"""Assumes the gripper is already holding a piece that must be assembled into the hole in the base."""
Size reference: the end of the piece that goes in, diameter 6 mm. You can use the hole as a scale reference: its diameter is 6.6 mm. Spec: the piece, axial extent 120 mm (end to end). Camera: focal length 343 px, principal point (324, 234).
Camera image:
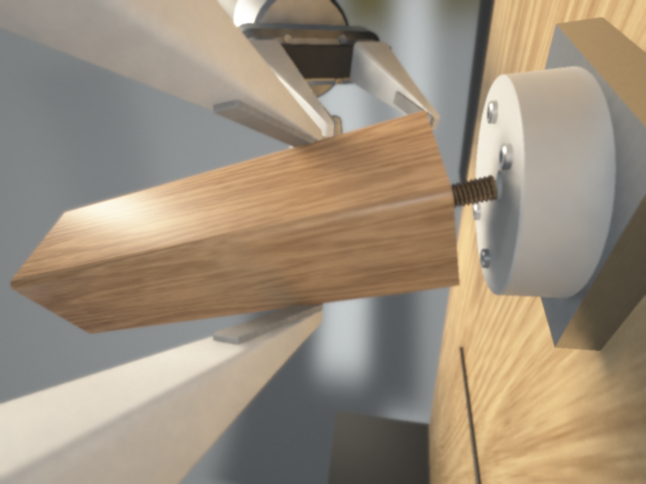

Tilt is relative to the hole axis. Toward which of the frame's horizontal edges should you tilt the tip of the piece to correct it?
Toward the bottom edge
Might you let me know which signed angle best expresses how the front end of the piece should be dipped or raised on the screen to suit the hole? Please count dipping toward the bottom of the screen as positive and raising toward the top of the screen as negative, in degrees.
+10°
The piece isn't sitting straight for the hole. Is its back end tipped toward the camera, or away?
Toward
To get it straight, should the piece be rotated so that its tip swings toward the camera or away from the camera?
Toward the camera
